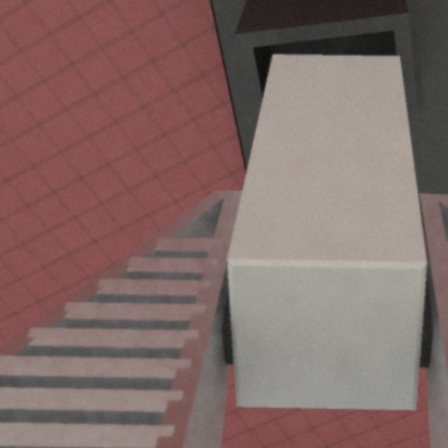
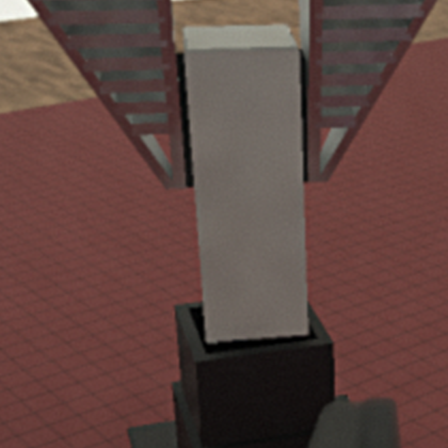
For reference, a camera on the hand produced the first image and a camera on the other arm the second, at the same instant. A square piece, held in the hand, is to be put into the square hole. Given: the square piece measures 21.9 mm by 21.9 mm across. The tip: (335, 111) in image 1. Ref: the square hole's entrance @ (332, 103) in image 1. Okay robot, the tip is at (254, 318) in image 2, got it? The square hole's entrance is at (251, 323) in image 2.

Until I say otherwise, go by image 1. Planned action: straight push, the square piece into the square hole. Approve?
No. Twist the square piece 8° anticlockwise, as seen from its back end. Then slide it straight in.
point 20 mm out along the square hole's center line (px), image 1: (329, 155)
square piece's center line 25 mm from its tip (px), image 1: (333, 180)
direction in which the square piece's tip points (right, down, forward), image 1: [0.02, -0.48, 0.88]
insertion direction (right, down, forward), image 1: [0.02, -0.48, 0.88]
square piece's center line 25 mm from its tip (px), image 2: (248, 213)
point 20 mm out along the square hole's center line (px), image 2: (246, 240)
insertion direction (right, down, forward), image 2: [-0.02, 0.90, 0.45]
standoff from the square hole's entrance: 1.5 mm
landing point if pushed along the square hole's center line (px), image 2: (254, 324)
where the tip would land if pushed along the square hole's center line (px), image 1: (335, 108)

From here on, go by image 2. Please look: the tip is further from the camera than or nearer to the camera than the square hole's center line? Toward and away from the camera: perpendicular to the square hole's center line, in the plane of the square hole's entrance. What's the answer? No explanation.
nearer

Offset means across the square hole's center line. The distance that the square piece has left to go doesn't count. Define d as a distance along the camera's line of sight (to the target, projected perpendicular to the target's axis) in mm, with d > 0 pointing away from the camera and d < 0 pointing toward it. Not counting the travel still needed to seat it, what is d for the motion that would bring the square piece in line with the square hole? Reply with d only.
0.9
